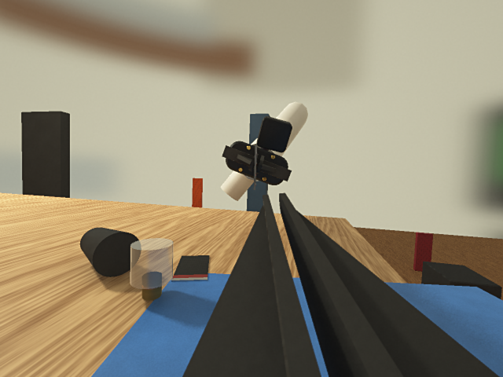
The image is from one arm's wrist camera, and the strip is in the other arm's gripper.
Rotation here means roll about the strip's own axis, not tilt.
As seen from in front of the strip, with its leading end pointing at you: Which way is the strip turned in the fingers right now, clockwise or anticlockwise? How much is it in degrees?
19° anticlockwise
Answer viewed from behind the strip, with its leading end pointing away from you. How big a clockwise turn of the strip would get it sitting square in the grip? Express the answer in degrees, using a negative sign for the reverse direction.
-19
